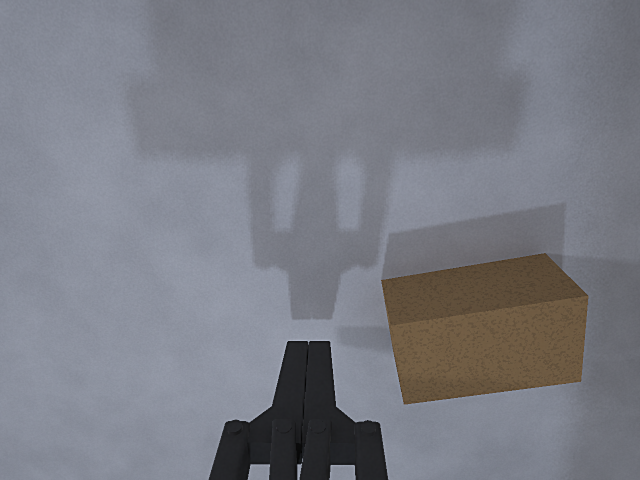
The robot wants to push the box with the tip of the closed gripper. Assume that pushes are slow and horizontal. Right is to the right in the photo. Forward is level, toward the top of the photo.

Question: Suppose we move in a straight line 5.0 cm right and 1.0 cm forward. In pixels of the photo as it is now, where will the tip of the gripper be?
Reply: (435, 333)

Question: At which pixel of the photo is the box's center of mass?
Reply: (475, 327)

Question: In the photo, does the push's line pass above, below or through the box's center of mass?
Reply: Through it

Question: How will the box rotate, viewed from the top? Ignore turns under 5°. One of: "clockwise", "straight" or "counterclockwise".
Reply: straight

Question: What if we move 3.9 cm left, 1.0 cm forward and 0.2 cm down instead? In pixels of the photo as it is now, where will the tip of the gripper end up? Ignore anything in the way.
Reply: (210, 325)
